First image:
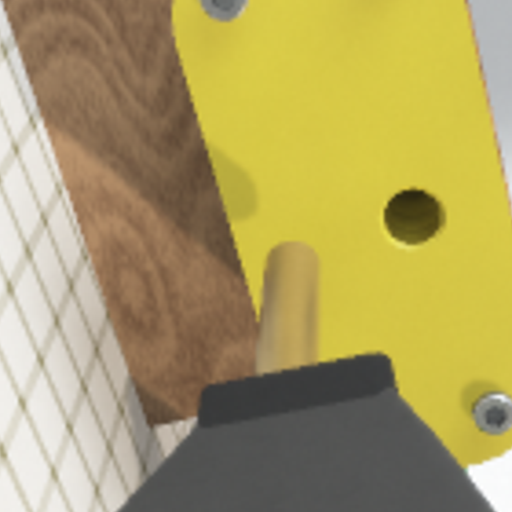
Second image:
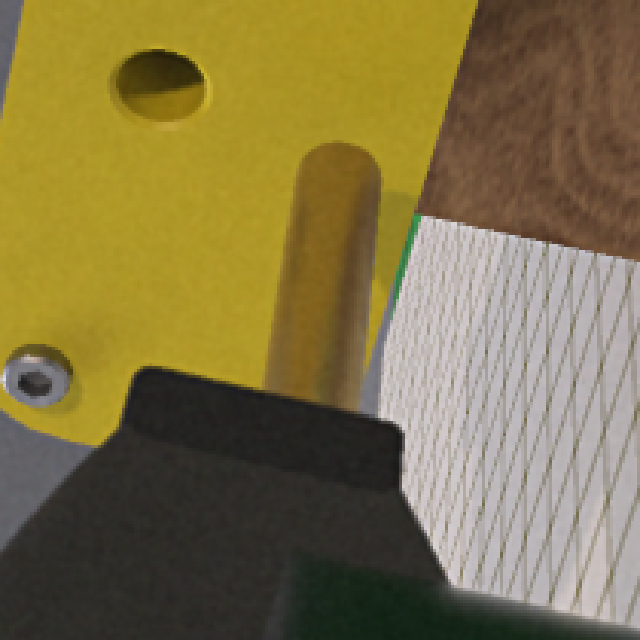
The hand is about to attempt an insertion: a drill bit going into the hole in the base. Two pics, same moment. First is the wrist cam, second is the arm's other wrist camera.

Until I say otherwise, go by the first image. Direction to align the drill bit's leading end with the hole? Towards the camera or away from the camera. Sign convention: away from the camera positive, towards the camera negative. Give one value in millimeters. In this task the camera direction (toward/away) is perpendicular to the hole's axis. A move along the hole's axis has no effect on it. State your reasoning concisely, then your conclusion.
The first image: leading end at (292, 263), hole at (412, 218)
The second image: leading end at (339, 175), hole at (160, 89)
Let g be the gap along the axis, d the offset away from the first image's camera, and s the offset to the right in the first image
s ≈ -10.6 mm
In the first image it looks 3.3 mm out along the axis: 0.28 g + 0.95 d + 0.15 s = 3.3
In the second image it looks 2.6 mm out along the axis: 0.62 g - 0.75 d - 0.25 s = 2.6
Solving: g = 4.5 mm, d = 3.8 mm
Answer: -3.8
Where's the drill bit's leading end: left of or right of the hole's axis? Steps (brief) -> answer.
Leading end at (292, 263), hole at (412, 218)
Gap along the axis ≈ 4.5 mm
Pushed straight in, it lands at (296, 248)
Its miss has a component of 113.6 px left
Scale that way ≈ 10.71 px/mm
Offset = 113.6 / 10.71 = 10.6 mm
Answer: left
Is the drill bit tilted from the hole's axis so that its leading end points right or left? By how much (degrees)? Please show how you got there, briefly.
Leading end at (292, 263)
10 mm back along its center line: (289, 316)
If it were straight, that would be at (284, 301)
The difference has a component of 6.0 px right
At about 11.88 px/mm, that's 6.0 / 11.88 = 0.5 mm
Its back end leans asin(0.5 / 10) = 3° that way, so its leading end points left
Answer: 3° left
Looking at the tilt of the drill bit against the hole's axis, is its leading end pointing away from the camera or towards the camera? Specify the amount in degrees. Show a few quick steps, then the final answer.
If it were straight, the drill bit would be seen about 19° from end-on
It's seen about 26° from end-on
Its back end leans 26 - 19 = 7° away from the camera, so its leading end points towards the camera
Answer: 7° towards
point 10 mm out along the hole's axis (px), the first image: (414, 251)
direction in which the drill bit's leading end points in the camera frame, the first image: [0.03, -0.51, 0.86]
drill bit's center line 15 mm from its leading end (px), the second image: (320, 324)
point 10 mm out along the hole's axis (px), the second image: (133, 198)
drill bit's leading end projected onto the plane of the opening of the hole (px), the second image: (346, 127)
